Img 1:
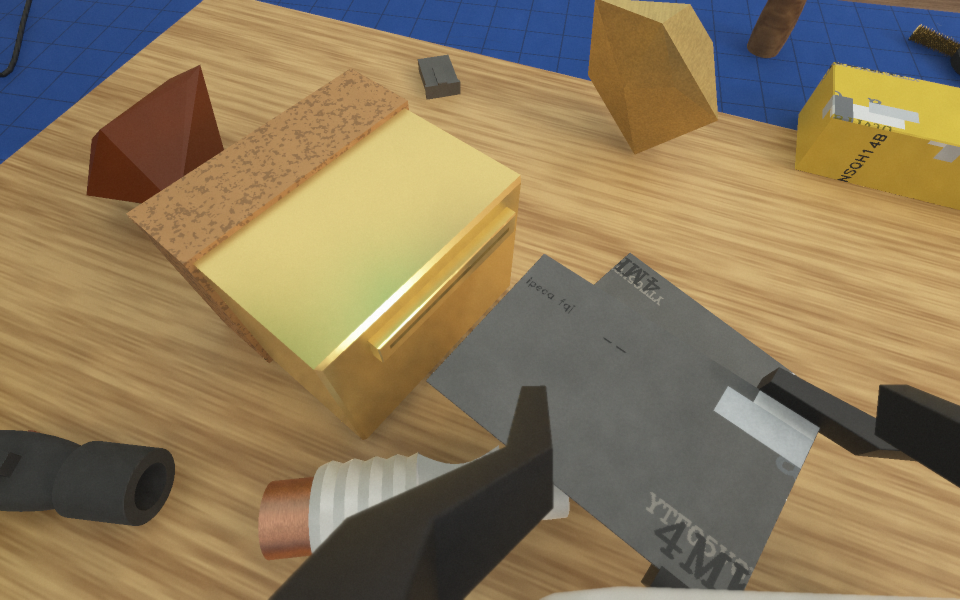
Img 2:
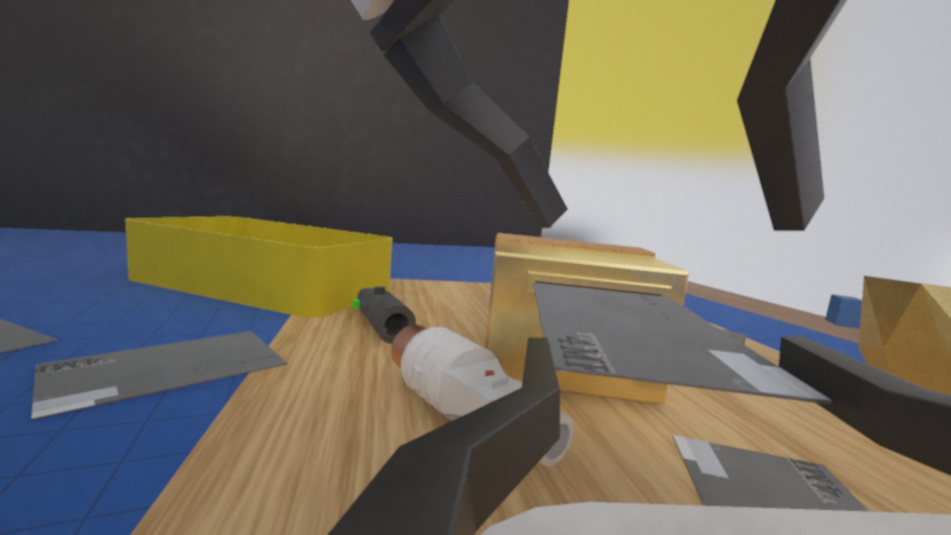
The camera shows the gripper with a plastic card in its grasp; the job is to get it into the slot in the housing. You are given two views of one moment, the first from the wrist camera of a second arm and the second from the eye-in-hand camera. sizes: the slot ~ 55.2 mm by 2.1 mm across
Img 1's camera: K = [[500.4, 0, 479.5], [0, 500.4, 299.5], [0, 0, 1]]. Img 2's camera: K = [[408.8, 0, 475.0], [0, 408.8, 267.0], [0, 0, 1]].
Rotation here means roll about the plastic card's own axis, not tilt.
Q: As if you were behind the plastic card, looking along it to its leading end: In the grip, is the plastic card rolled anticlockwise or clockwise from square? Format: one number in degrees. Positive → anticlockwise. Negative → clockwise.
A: -7
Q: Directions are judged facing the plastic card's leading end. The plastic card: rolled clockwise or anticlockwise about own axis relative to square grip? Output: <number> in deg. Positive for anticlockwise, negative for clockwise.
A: 7
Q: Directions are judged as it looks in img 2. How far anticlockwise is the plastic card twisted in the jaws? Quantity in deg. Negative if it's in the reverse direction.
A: -7
